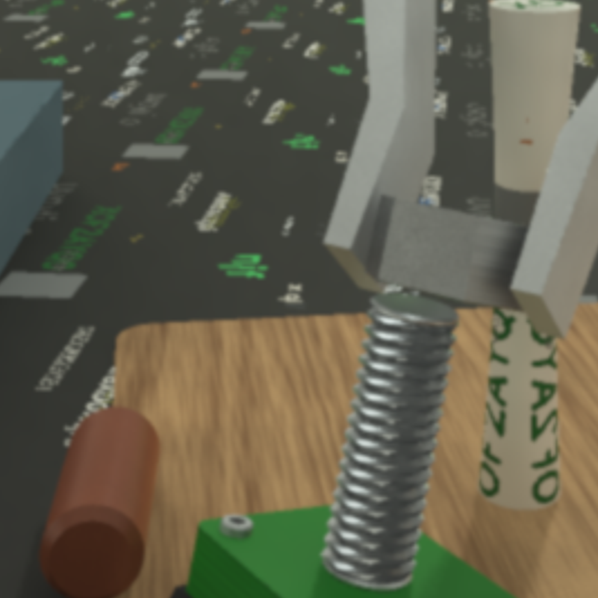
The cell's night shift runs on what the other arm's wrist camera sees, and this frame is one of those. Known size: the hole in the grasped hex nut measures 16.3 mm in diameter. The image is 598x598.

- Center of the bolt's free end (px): [415, 305]
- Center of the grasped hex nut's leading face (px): [443, 292]
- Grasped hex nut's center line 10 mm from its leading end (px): [455, 233]
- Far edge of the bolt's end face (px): [417, 296]
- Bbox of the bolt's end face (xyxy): [373, 293, 457, 319]
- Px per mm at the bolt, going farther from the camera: 1.4
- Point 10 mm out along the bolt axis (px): [426, 247]
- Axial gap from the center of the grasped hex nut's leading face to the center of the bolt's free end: 4 mm
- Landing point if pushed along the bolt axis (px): [440, 313]
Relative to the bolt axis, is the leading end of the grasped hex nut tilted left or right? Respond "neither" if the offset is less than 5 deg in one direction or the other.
neither
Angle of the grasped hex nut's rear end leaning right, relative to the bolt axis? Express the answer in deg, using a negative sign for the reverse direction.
1
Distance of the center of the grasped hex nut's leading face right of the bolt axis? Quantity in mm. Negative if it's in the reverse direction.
4
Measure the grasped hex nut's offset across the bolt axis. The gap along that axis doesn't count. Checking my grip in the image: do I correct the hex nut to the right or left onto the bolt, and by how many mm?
Left, 4 mm
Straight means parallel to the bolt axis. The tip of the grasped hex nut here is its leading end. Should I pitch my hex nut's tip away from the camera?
Yes.
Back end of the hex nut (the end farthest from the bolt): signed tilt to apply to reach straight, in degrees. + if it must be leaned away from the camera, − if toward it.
-9°
